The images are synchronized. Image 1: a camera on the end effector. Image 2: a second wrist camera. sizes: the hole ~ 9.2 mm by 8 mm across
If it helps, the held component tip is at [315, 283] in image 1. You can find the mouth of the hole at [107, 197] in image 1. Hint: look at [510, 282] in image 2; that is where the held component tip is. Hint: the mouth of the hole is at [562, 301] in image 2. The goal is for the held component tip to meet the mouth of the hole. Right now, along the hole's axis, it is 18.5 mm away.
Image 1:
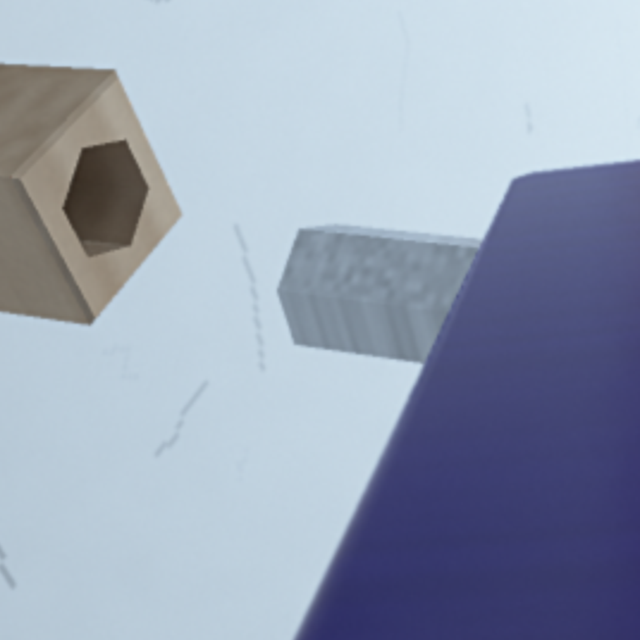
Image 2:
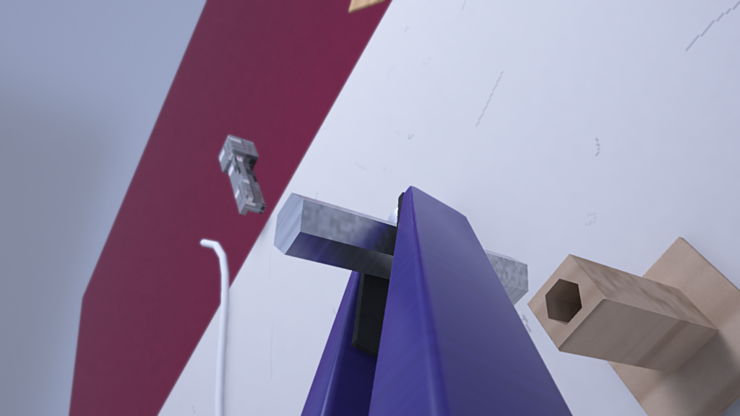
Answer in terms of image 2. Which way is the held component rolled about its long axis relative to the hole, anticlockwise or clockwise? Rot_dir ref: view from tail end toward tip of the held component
Clockwise
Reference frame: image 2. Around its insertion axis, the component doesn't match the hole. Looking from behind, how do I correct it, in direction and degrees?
Counter-clockwise by 6.5°
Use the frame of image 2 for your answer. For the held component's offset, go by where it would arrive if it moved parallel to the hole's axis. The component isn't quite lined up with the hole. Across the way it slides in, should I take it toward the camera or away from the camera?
away
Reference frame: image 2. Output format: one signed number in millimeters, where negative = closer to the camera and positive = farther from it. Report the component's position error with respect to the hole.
-4.2
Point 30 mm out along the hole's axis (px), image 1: [475, 235]
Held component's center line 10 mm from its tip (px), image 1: [447, 299]
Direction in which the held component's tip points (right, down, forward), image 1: [-0.89, -0.08, 0.44]
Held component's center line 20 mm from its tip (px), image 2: [417, 257]
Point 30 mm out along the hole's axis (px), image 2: [441, 269]
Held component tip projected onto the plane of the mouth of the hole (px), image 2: [581, 300]
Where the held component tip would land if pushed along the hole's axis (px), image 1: [100, 256]
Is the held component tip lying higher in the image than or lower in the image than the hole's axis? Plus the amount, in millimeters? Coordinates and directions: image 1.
Lower, 4.3 mm
